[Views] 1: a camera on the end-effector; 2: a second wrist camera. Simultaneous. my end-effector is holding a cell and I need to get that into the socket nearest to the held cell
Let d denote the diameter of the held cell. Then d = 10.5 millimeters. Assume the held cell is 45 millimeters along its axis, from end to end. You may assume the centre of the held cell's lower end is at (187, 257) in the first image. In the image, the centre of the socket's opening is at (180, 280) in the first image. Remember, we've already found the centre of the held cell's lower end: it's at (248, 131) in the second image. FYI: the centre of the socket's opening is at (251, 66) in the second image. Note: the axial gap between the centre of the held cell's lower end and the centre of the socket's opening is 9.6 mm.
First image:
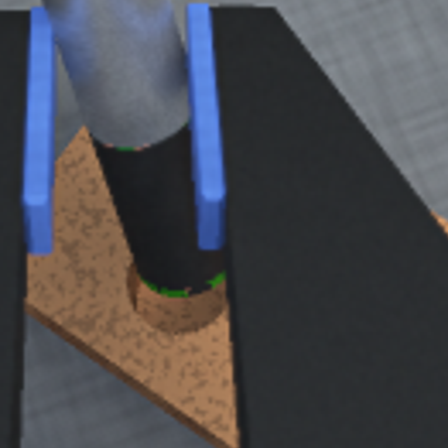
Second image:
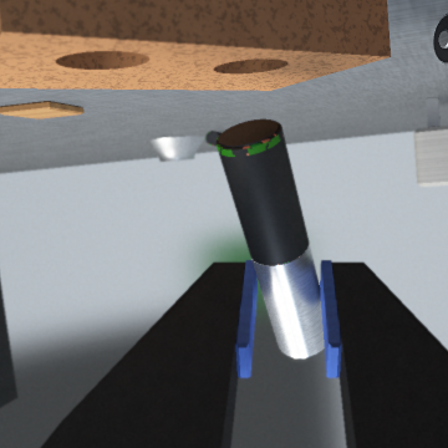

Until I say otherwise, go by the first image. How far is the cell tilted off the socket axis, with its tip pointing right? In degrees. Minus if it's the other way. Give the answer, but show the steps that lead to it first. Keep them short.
Tip at (187, 257)
30 mm back along its center line: (119, 40)
If it were straight, that would be at (166, 166)
The difference has a component of 53.0 px left
At about 11.8 px/mm, that's 53.0 / 11.8 = 4.5 mm
Its tail end leans asin(4.5 / 30) = 9° that way, so its tip points right
So: 9
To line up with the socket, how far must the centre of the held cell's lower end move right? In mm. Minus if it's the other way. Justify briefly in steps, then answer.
Tip at (187, 257), socket at (180, 280)
Gap along the axis ≈ 9.6 mm
Pushed straight in, it lands at (193, 280)
Its miss has a component of 13.1 px right
Scale that way ≈ 9.4 px/mm
Offset = 13.1 / 9.4 = 1.4 mm
So: -1.4
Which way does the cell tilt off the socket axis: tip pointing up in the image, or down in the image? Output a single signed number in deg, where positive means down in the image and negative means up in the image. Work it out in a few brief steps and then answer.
Tip at (187, 257)
30 mm back along its center line: (119, 40)
If it were straight, that would be at (166, 166)
The difference has a component of 139.8 px up in the image
At about 11.14 px/mm, that's 139.8 / 11.14 = 12.5 mm
Its tail end leans asin(12.5 / 30) = 25° that way, so its tip points down in the image
So: 25
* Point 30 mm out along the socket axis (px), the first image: (158, 201)
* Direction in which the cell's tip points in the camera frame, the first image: [0.18, 0.74, 0.65]
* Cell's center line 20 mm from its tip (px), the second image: (277, 238)
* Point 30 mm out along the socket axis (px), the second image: (269, 262)
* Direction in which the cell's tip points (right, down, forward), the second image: [-0.21, -0.83, -0.51]
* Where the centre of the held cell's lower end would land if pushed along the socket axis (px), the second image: (241, 67)
